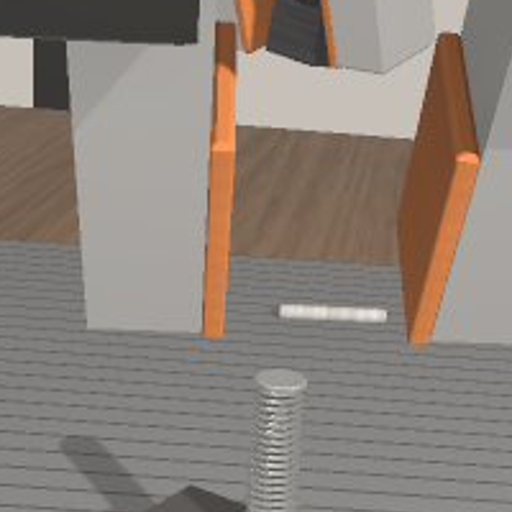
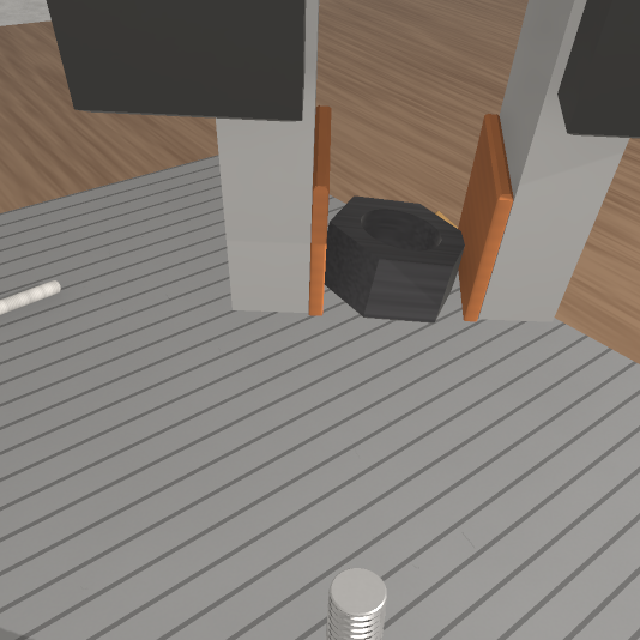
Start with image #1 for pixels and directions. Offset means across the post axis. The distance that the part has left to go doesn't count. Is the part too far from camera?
Yes
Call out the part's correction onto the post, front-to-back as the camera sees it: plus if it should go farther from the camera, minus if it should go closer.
-2.0 mm
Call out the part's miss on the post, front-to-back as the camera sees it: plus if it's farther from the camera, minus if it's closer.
+2.0 mm
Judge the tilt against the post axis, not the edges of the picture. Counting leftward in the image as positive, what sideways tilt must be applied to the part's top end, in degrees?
7°
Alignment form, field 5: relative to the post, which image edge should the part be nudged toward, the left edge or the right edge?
Left edge
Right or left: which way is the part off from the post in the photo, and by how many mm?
Right, 1.6 mm
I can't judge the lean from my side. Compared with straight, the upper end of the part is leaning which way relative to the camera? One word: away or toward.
toward
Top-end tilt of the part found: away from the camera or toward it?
The top end is tilted 6° toward the camera.
